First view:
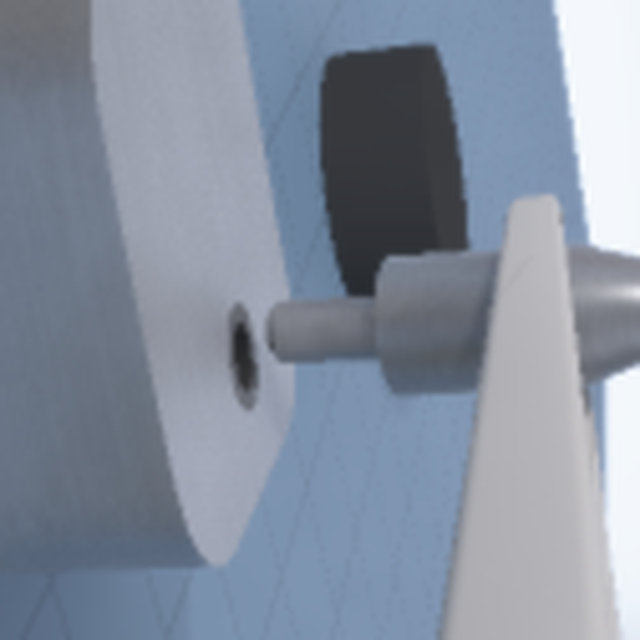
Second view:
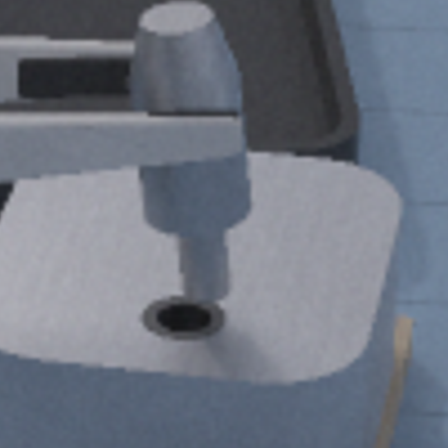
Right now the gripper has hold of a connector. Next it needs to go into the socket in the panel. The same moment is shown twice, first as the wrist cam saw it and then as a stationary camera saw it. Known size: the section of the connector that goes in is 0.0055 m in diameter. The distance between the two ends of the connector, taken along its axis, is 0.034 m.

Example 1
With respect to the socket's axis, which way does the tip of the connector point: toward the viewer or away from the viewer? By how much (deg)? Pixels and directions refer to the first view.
6° away

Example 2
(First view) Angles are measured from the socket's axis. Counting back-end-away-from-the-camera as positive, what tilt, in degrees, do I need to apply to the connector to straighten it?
6 degrees

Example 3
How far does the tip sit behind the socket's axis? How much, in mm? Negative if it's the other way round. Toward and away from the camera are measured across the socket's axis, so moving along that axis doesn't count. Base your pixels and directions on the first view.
1.9
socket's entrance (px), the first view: (243, 357)
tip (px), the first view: (273, 332)
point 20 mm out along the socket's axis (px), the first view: (472, 335)
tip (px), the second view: (207, 296)
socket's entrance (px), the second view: (184, 318)
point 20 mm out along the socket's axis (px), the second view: (186, 160)
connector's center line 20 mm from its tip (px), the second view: (190, 137)
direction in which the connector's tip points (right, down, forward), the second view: [0.09, 0.87, 0.48]
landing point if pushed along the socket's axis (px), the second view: (207, 315)
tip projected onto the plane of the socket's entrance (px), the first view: (246, 335)

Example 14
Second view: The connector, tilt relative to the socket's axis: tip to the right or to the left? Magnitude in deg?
7° right
